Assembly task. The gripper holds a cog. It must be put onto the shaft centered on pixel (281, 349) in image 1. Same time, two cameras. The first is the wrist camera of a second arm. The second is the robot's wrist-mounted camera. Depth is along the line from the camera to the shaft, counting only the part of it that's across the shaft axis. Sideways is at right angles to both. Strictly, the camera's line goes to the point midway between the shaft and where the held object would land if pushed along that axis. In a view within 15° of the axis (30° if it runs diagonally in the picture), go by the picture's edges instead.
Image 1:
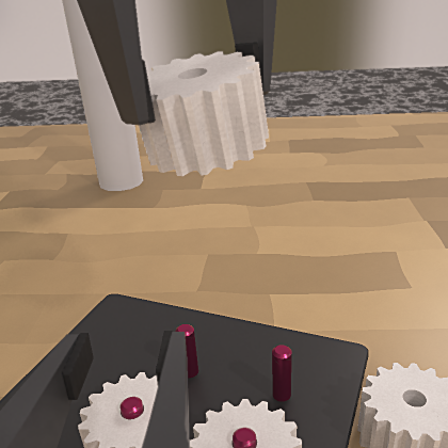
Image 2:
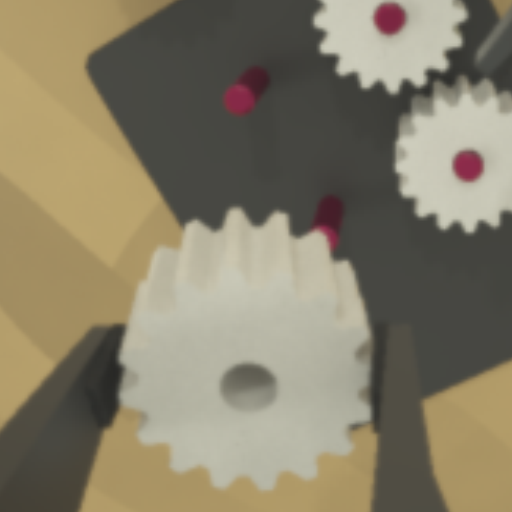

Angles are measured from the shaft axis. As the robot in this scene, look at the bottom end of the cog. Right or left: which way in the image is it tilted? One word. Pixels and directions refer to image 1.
right
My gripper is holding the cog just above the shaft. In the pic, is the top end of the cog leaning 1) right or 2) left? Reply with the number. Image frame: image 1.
2
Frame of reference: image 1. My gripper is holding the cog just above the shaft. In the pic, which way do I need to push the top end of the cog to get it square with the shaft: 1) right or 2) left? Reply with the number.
1
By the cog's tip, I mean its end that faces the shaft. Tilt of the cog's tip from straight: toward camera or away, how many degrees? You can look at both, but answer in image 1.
Away, 6°
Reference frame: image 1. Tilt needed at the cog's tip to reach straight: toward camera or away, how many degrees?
Toward, 6°
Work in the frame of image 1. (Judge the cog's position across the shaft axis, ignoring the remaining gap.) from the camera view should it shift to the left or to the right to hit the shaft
to the right
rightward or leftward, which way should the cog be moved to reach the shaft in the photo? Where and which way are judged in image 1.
rightward
